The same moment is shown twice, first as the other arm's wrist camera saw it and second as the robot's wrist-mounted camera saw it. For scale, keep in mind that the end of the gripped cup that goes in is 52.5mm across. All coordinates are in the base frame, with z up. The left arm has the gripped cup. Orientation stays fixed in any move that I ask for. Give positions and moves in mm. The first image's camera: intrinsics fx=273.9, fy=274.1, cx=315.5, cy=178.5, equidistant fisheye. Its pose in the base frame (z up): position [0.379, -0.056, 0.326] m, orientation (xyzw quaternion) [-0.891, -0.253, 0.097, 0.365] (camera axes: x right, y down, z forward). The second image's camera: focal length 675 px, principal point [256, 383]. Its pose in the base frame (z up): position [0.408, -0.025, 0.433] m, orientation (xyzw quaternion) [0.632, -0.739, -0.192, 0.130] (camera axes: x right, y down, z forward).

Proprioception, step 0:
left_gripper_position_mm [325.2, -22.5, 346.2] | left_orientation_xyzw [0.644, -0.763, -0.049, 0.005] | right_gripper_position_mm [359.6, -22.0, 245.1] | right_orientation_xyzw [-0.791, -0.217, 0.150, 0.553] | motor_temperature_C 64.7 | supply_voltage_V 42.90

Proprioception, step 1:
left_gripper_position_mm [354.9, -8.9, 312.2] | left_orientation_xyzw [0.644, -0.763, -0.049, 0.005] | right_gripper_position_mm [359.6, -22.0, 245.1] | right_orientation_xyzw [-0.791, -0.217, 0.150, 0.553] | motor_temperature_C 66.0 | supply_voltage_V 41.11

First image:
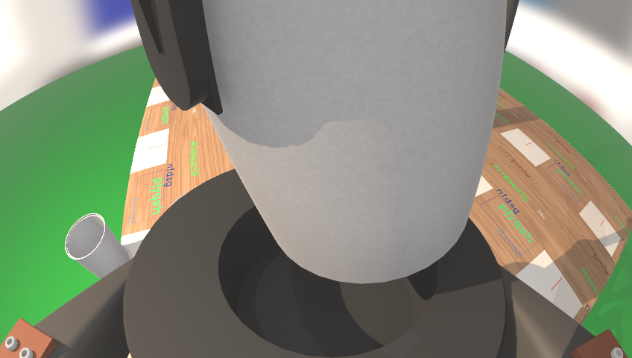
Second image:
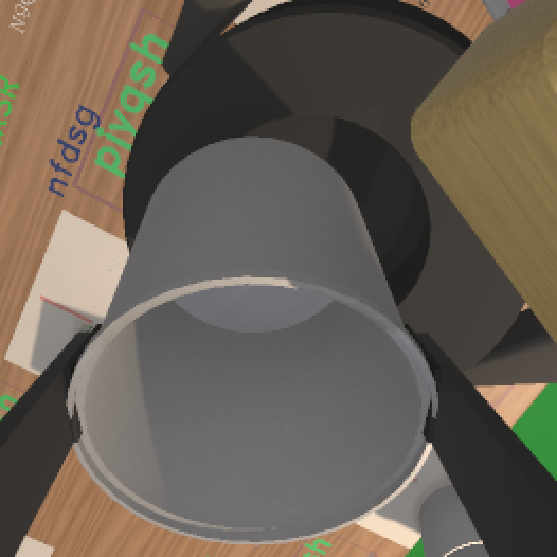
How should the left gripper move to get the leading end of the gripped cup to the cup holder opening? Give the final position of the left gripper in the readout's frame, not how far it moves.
[352.0, -22.8, 300.6]
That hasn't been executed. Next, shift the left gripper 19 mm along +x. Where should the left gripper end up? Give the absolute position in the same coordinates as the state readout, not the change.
[373.9, -8.9, 312.2]
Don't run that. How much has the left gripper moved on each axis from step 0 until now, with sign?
[29.7, 13.6, -34.0]
